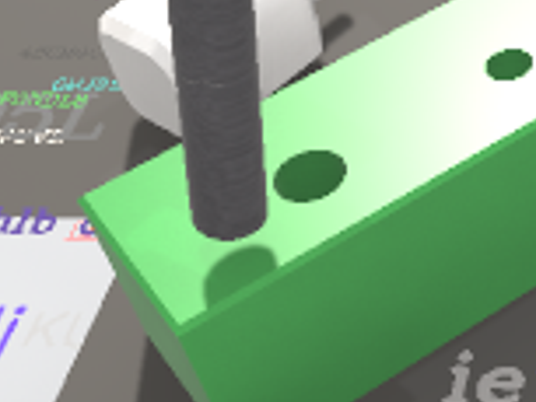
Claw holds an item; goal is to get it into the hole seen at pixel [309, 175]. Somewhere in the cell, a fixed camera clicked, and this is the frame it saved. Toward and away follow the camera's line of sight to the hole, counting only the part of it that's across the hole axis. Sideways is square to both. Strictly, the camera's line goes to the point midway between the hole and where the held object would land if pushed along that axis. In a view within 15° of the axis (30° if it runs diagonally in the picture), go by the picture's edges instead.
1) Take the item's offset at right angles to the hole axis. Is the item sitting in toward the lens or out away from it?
in
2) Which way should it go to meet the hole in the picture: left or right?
Right
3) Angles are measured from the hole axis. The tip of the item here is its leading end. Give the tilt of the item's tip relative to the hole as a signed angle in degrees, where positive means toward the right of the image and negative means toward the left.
-12°
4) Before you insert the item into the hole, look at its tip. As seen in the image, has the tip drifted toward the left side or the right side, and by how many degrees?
The left side, 12 degrees
